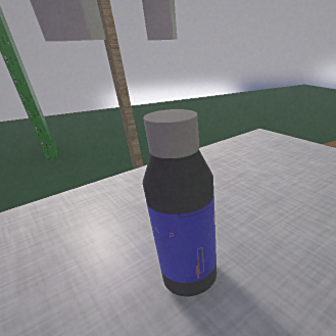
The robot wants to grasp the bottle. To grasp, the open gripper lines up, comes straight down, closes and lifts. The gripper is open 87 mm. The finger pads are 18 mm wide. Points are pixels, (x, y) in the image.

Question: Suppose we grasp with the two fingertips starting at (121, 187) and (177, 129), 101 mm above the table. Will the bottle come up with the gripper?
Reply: Yes
